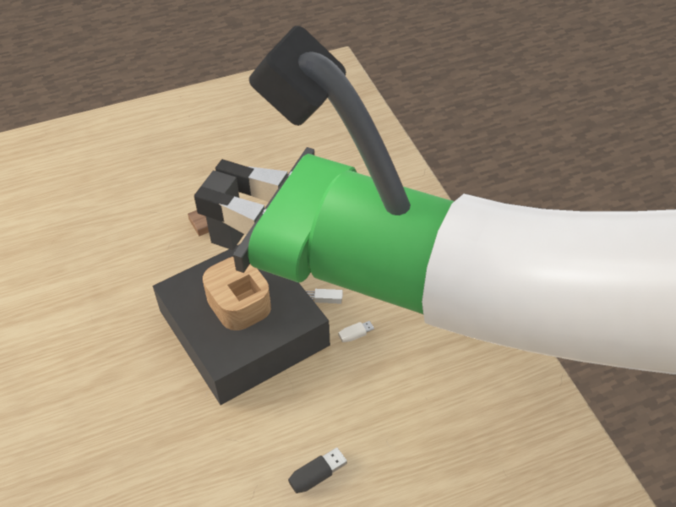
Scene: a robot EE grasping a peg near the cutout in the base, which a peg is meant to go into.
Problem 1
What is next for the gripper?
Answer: Twist the peg 33° clockwise, as seen from its rear end. Shift the peg 5 mm right and 10 mm to the near side. Then push it straight in.

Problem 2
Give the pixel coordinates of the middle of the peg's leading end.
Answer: (228, 238)

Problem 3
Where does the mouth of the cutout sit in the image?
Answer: (244, 287)

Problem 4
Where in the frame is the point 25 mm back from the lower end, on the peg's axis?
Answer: (223, 212)

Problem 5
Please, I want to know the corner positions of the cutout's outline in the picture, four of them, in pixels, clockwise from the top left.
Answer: (227, 284), (249, 274), (261, 290), (239, 301)

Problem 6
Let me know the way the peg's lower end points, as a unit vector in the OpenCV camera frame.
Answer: [0.01, 0.65, 0.76]

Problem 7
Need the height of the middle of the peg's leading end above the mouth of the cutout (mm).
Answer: 42

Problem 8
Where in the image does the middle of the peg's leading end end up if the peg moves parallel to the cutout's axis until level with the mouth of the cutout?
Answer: (235, 278)
